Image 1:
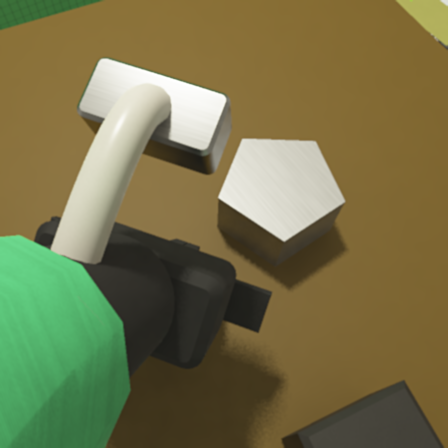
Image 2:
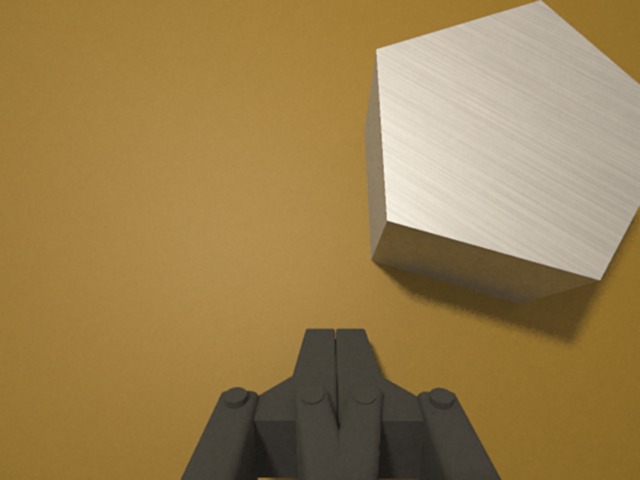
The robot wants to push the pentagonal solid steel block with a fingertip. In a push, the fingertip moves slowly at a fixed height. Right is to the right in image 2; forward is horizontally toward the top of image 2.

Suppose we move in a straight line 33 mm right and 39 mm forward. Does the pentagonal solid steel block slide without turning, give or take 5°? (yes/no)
yes

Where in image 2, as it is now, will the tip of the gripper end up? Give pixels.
[442, 216]

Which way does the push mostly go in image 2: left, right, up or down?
up

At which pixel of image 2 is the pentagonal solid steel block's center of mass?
[486, 162]

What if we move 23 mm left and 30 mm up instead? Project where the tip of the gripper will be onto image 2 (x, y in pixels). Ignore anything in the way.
[226, 348]

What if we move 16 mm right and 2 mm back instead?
[395, 358]
